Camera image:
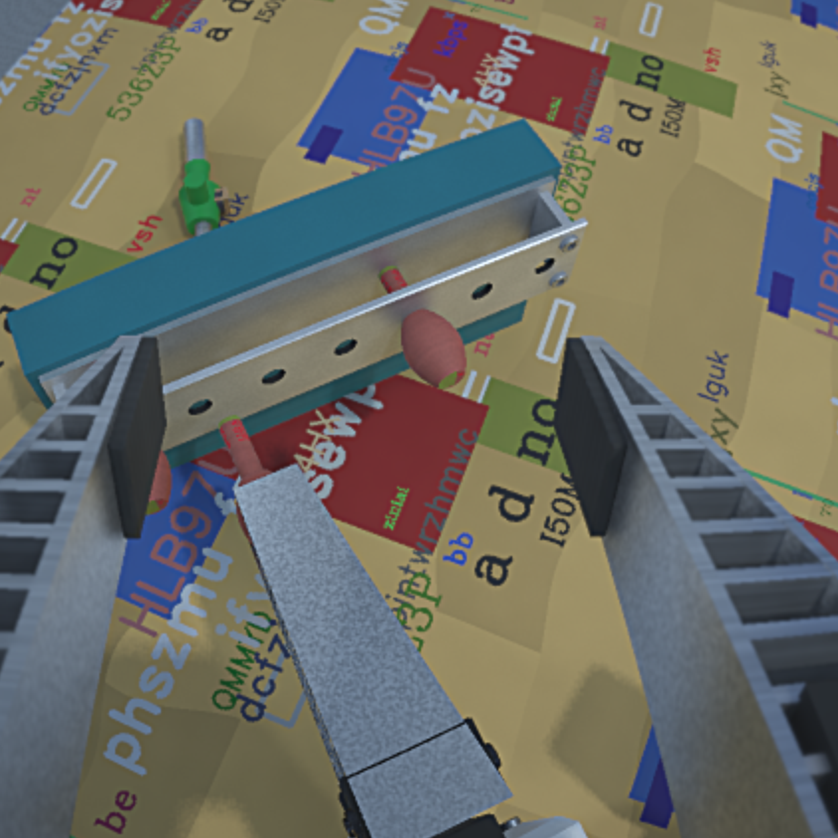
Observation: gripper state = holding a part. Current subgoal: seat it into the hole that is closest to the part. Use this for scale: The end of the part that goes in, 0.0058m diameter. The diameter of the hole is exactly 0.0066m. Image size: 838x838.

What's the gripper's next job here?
Shift the part 5.0 mm left and 3.2 mm farther from the camera. Then guide it straight in.
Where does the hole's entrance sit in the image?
(200, 407)
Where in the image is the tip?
(228, 421)
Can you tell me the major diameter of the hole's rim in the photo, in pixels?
26 px
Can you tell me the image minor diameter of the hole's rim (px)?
12 px
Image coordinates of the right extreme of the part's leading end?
(239, 417)
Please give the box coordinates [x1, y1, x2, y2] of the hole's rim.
[187, 399, 212, 415]
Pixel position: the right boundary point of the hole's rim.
(212, 402)
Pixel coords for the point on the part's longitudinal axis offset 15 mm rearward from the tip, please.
(251, 473)
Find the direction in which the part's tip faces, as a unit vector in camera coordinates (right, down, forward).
[-0.41, -0.80, 0.44]
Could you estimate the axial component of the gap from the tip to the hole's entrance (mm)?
8.7 mm
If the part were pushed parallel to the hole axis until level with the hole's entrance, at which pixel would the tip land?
(215, 393)
